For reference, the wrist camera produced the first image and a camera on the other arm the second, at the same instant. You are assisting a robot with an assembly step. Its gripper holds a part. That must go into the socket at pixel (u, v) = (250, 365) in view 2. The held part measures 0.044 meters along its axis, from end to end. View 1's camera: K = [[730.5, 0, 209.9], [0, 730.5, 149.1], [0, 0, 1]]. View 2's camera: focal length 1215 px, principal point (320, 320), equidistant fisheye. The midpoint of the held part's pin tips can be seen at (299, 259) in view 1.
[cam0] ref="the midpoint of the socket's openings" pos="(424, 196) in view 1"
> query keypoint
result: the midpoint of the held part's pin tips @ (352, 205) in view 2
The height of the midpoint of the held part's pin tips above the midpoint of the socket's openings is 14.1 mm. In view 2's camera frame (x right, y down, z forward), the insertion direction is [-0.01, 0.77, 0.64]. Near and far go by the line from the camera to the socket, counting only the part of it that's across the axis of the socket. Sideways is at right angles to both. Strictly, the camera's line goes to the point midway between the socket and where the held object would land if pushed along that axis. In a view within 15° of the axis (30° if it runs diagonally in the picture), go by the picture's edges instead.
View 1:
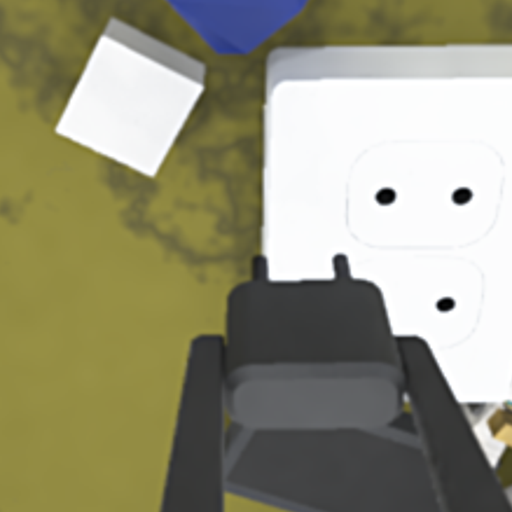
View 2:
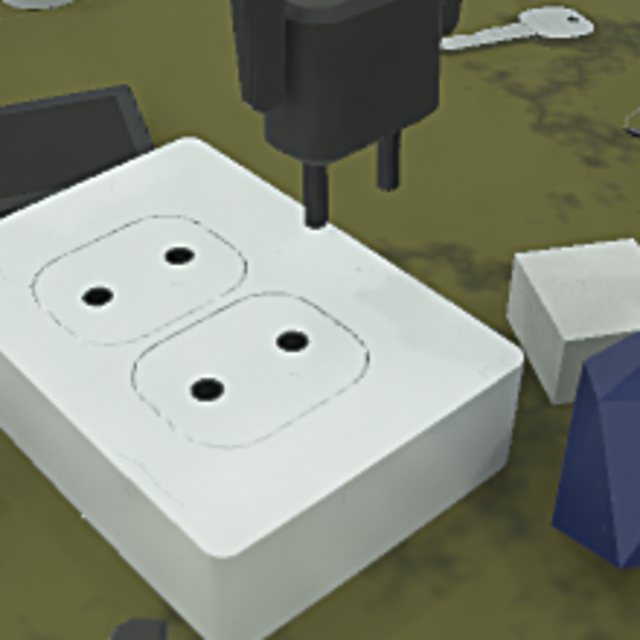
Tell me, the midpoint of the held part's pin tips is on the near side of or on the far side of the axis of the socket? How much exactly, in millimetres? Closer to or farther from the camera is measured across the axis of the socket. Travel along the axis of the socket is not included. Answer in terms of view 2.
28.0 mm to the far side
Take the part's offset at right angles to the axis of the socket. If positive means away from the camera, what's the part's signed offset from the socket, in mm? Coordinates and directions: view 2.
+28.0 mm
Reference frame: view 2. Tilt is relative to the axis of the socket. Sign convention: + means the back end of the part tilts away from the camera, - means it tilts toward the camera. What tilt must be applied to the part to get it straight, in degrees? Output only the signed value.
-3.5
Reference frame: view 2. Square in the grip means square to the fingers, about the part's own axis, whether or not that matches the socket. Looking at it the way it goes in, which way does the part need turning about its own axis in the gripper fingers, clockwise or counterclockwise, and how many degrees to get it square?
3.1° clockwise
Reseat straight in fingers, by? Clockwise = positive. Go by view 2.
+3.1°
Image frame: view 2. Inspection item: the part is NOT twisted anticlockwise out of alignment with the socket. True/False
False
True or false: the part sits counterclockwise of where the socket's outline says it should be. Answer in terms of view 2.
True.
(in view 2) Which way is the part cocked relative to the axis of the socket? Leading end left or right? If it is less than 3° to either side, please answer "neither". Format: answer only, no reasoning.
neither
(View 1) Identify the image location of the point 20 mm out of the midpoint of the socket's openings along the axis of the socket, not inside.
(446, 239)
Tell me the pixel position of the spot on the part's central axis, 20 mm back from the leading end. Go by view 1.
(305, 316)
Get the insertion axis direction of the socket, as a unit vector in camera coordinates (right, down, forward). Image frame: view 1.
[0.02, -0.43, 0.90]
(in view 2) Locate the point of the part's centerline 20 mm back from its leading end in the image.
(353, 107)
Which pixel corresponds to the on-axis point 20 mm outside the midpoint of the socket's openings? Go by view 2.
(247, 273)
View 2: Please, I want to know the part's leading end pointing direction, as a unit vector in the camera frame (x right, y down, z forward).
[0.01, 0.80, 0.59]
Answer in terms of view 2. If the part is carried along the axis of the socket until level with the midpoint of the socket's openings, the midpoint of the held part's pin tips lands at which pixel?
(351, 266)
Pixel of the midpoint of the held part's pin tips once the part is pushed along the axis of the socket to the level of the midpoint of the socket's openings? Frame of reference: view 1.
(294, 228)
